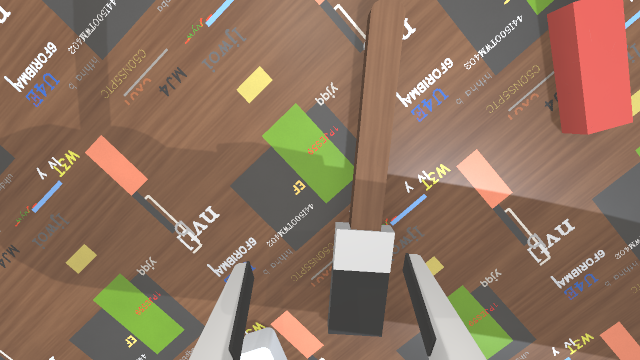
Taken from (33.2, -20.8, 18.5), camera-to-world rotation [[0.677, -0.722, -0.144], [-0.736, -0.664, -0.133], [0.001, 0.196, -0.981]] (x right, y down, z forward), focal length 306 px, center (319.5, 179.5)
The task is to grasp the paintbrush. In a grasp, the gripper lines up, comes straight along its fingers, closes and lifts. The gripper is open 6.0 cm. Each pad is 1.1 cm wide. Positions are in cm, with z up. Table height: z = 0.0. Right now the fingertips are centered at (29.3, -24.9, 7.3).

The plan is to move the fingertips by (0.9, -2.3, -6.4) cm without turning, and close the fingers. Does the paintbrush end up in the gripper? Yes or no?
Yes
